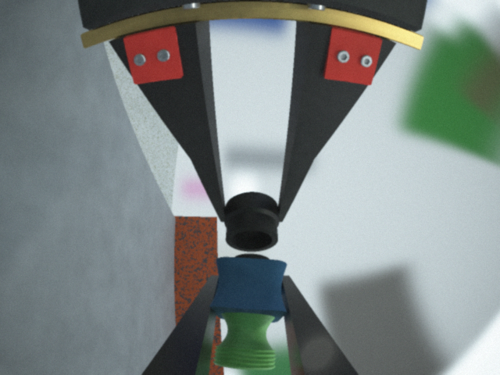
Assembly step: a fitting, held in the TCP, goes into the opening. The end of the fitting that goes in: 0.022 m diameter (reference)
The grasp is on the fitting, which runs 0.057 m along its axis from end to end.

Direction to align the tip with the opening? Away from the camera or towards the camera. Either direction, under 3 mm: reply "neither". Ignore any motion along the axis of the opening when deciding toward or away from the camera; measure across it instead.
Towards
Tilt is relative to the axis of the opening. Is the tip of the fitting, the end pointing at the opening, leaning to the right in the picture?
Yes
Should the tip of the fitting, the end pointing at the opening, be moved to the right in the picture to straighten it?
No
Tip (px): (252, 261)
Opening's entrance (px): (251, 240)
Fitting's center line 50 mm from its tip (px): (245, 353)
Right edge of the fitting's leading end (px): (271, 262)
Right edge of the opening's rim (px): (272, 240)
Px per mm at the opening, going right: 1.8
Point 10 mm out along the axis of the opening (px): (252, 257)
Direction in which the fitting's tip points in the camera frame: [0.07, -0.75, 0.66]
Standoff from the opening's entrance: 11 mm
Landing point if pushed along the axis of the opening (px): (252, 244)
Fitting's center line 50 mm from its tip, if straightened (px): (252, 353)
